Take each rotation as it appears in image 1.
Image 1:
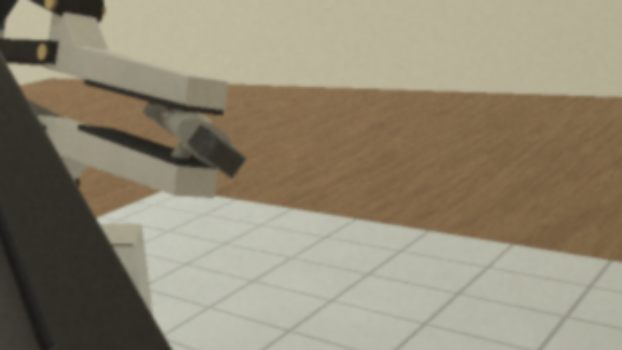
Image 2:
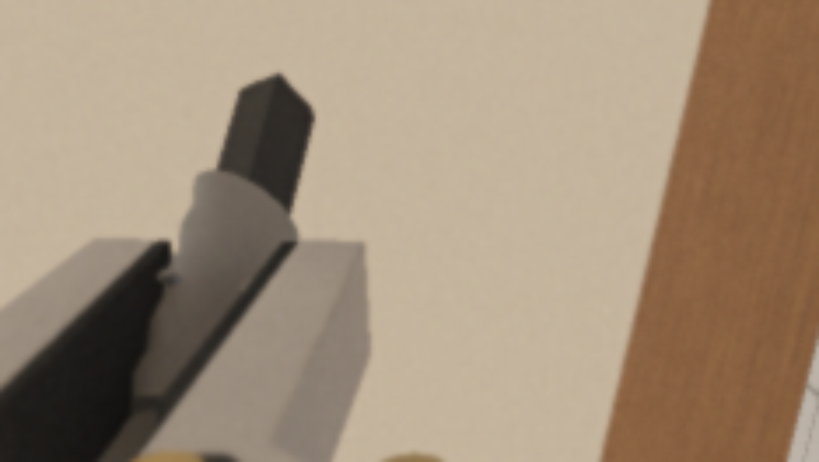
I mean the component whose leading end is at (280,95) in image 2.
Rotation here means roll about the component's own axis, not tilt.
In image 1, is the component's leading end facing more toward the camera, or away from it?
toward

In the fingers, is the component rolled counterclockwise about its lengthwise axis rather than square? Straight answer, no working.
no
